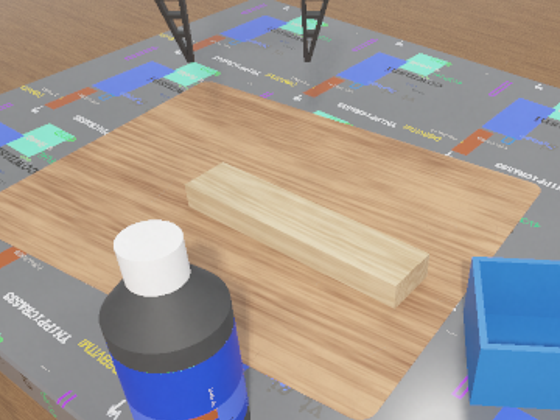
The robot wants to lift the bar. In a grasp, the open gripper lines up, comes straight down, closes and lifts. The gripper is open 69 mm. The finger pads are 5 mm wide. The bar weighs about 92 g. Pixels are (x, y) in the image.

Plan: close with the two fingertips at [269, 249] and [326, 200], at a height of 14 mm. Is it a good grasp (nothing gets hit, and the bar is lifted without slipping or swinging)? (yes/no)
yes
